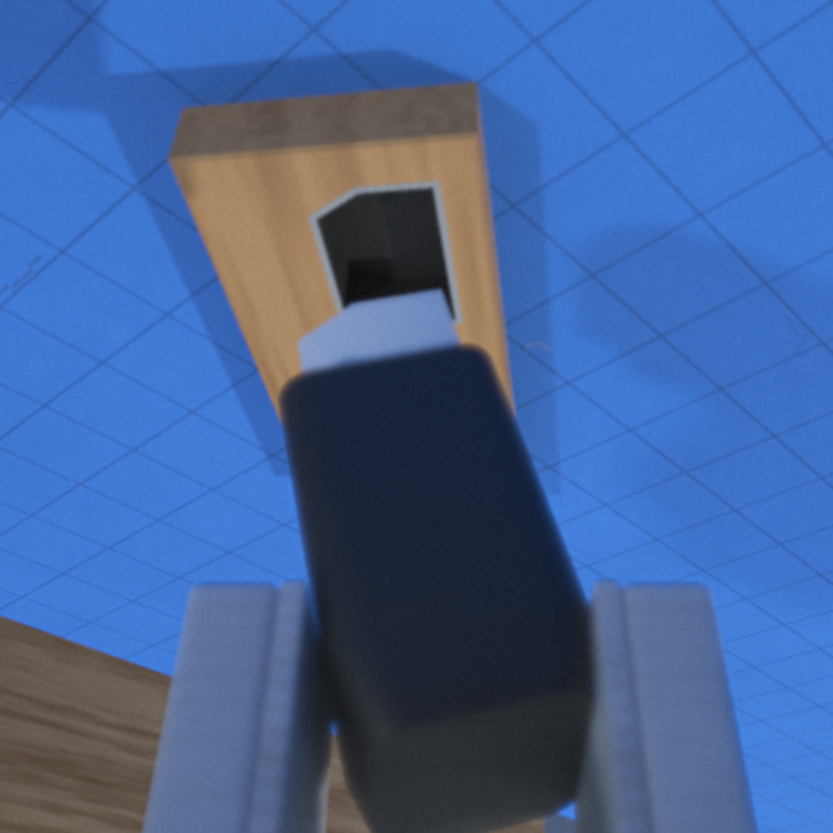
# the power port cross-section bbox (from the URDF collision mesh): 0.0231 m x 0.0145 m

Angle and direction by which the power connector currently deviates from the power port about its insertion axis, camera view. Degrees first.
7° clockwise

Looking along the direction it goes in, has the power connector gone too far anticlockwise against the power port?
No

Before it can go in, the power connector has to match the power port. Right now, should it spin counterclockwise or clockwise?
counterclockwise

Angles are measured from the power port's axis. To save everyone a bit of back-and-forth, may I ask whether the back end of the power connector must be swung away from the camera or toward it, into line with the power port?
Away

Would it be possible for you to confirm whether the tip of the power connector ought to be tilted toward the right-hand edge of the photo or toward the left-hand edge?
It ought to be tilted toward the right-hand edge.

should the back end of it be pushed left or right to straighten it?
left

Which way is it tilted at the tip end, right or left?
left

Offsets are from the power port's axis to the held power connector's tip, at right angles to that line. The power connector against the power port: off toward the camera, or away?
toward the camera

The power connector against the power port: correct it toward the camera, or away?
away

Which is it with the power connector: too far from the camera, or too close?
Too close to the camera, 9.8 mm.
